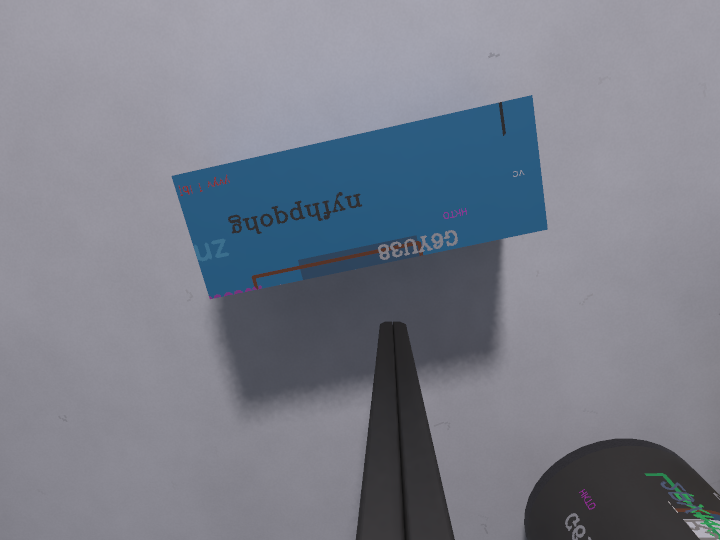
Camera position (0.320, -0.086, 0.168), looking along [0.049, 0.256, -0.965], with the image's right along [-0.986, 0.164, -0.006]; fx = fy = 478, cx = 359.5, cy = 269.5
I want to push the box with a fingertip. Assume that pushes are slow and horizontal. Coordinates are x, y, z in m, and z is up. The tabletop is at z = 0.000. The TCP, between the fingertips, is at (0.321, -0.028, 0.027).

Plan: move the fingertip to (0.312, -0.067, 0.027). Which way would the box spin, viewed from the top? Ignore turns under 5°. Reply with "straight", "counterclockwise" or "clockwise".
counterclockwise
